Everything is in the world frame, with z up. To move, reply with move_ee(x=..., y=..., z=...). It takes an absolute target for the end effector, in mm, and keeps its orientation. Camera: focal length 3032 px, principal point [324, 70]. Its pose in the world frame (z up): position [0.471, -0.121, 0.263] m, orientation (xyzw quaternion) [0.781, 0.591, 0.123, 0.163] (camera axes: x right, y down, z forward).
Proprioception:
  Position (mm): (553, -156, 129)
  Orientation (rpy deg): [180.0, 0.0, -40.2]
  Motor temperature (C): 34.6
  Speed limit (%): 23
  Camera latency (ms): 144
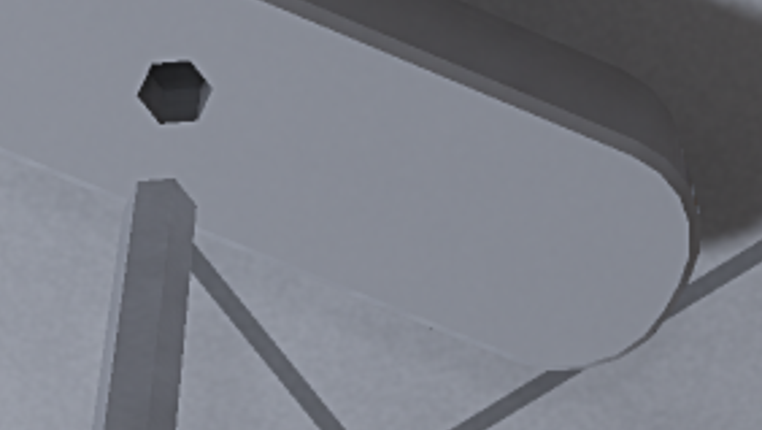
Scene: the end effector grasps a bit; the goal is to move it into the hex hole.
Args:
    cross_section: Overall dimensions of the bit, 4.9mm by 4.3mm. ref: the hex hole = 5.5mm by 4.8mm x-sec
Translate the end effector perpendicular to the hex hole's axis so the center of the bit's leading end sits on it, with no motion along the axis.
move_ee(x=553, y=-156, z=129)
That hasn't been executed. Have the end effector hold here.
move_ee(x=553, y=-156, z=129)
